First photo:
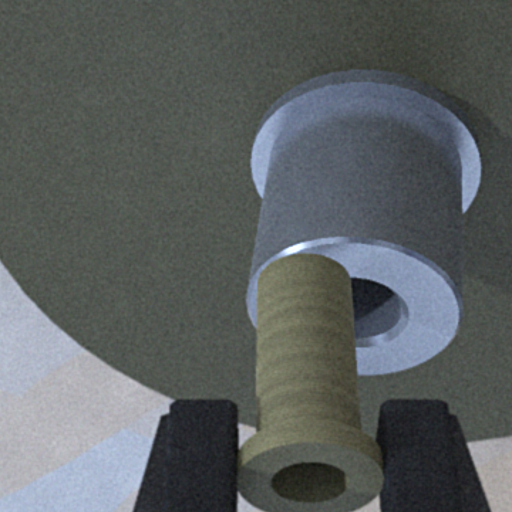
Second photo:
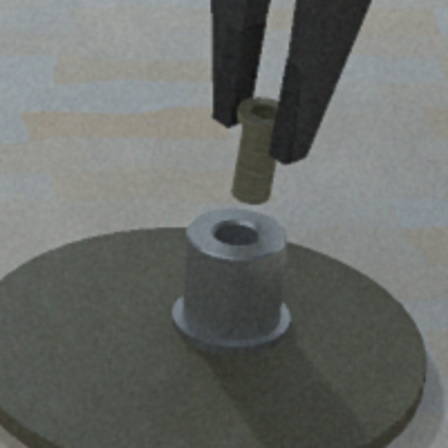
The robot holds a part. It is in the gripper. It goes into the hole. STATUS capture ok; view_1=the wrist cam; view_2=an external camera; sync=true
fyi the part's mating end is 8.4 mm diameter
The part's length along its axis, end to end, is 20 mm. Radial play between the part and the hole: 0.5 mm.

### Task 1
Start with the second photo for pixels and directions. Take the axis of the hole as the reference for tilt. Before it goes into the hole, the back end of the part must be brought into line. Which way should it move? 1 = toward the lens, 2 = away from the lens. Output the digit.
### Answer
2
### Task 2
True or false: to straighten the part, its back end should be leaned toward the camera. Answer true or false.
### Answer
false
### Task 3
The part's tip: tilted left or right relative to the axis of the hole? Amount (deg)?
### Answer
5.4° left
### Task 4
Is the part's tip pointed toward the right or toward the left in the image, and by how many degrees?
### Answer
Toward the left, 5.4°
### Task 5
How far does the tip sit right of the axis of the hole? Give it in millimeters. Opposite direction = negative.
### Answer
2.3
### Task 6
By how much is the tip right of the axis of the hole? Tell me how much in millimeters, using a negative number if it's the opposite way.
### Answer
2.3
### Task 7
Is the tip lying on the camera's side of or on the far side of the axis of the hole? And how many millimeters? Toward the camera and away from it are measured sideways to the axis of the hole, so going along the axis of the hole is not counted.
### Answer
9.6 mm to the far side
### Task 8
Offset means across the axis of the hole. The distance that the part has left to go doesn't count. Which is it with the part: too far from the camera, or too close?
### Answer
Too far from the camera, 9.6 mm.
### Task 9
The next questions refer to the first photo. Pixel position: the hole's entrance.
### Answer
(353, 313)
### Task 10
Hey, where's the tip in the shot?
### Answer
(304, 284)
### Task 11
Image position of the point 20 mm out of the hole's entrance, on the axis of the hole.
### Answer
(338, 493)
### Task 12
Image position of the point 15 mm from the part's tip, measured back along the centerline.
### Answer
(308, 425)
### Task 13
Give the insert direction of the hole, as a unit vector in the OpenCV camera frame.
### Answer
[0.11, -0.75, 0.65]
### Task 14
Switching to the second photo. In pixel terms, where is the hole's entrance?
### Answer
(236, 232)
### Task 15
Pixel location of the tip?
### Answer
(250, 193)
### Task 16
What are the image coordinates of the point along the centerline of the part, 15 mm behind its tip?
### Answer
(261, 133)
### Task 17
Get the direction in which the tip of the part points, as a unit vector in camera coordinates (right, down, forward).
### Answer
[-0.15, 0.80, 0.59]
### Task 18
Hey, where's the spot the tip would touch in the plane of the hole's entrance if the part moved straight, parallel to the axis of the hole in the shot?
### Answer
(249, 211)
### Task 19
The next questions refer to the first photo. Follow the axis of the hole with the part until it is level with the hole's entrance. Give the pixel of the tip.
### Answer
(308, 250)
